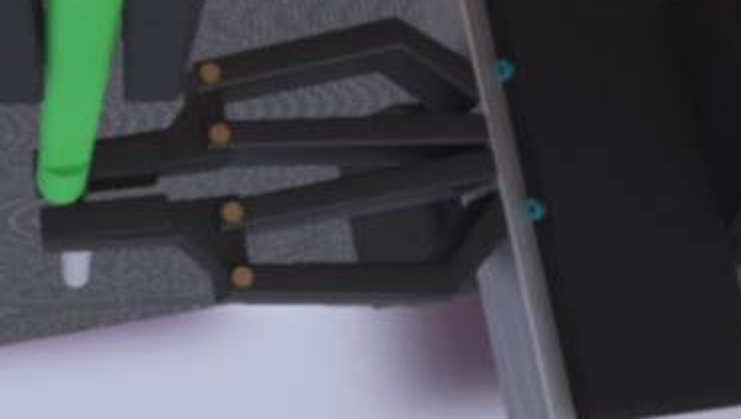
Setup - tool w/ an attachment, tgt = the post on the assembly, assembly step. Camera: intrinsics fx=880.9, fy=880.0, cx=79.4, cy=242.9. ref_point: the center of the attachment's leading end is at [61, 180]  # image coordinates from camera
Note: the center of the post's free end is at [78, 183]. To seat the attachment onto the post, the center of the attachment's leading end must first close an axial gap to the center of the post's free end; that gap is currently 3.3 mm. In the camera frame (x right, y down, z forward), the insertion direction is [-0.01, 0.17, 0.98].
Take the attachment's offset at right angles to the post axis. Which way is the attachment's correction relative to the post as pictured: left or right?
Right

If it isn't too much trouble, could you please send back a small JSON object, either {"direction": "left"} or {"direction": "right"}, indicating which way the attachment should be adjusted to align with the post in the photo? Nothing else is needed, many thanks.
{"direction": "right"}

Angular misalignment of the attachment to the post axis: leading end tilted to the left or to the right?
left

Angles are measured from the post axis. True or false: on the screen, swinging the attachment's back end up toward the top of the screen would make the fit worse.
True

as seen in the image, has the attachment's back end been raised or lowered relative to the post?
it's been raised.

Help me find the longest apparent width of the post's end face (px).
24 px

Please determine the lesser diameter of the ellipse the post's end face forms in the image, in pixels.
23 px

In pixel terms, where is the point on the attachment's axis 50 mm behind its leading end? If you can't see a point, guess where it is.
[73, 84]

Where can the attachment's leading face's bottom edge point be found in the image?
[61, 203]

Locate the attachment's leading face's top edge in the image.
[61, 157]

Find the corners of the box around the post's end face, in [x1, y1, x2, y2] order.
[66, 172, 90, 195]

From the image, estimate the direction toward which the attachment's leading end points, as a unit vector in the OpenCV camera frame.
[-0.06, 0.24, 0.97]

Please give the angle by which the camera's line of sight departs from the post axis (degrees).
14 degrees

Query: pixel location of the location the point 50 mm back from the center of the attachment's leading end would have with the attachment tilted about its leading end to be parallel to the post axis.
[57, 104]

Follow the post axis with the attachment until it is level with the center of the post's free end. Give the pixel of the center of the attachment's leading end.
[61, 184]
